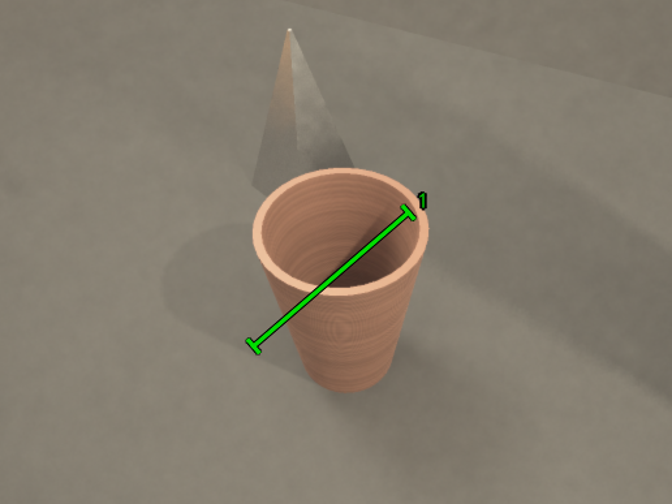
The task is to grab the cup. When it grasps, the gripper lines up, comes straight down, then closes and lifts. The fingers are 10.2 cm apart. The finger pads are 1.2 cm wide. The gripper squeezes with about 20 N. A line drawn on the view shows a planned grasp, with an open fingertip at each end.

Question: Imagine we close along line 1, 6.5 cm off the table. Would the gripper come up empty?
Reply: No
